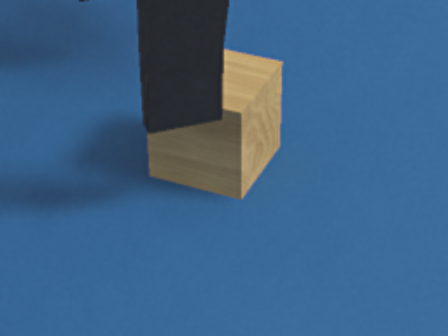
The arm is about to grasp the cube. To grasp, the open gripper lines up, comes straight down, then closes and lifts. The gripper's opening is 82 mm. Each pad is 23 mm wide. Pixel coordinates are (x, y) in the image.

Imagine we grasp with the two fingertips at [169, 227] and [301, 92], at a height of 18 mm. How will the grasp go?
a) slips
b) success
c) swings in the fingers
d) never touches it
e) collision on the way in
b
